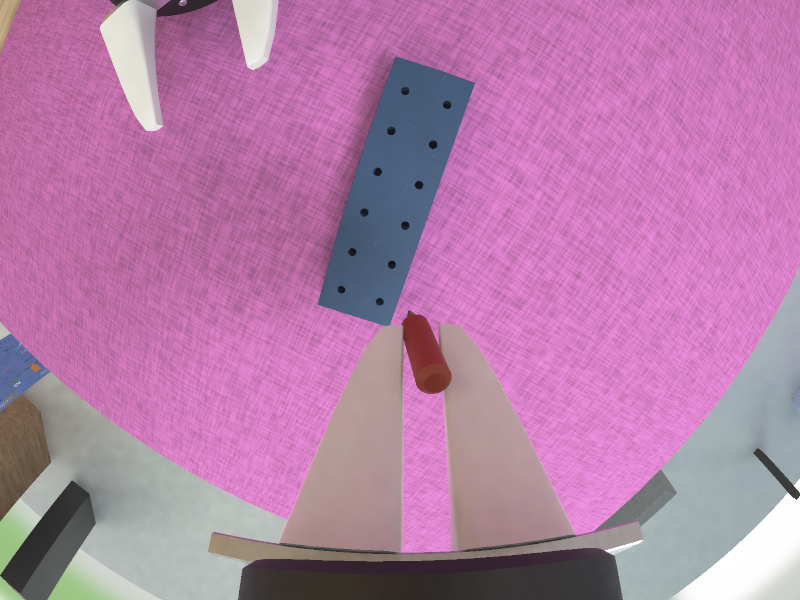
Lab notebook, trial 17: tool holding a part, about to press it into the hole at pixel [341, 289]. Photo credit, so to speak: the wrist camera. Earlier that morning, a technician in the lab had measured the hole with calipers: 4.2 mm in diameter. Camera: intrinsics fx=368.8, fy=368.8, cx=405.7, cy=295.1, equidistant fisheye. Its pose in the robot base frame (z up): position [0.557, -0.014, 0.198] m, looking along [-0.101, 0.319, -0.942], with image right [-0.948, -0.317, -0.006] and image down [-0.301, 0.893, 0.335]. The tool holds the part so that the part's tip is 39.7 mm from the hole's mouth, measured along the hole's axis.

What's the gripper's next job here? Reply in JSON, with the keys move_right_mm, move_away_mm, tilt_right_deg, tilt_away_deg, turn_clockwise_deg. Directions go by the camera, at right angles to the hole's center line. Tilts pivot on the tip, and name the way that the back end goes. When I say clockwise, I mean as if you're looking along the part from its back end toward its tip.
{"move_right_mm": -32.4, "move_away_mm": 14.2, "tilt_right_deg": -8, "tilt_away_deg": 1, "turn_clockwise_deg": 0}

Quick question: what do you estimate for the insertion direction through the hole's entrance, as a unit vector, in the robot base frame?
[0.00, 0.00, -1.00]

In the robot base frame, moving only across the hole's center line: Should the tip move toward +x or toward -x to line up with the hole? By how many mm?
+x, 31.9 mm

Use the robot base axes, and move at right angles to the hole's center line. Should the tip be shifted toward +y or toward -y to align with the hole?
+y

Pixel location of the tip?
(409,310)

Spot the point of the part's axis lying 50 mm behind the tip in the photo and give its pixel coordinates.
(433,378)

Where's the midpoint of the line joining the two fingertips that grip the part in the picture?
(420,329)

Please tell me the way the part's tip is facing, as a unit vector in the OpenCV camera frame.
[-0.13, -0.35, 0.93]

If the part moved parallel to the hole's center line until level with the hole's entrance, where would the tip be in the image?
(409,281)

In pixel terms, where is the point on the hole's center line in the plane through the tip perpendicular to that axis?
(325,320)

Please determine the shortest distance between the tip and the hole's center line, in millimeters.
35.4 mm
